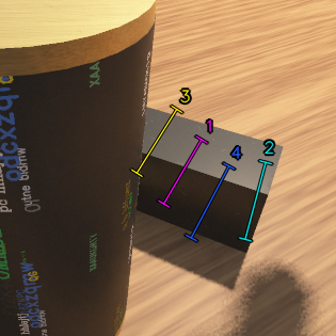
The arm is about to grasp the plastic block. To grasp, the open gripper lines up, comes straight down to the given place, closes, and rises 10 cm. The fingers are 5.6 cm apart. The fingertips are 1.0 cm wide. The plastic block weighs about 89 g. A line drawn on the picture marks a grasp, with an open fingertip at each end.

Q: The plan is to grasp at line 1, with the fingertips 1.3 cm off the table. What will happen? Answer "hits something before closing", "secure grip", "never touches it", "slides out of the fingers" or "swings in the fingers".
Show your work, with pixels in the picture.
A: Open fingertips: (163, 203) and (201, 139)
Way in: clear.
The fingers overlap it by 2.3 cm from their tips.
Width at the pads: 3.4 cm
Once gripped, the pads press on it head-on.
Weight: about 89 g
Center of mass: (183, 171), 0.2 cm horizontally from the middle of where it's gripped
The pads can hold that.
Answer: secure grip
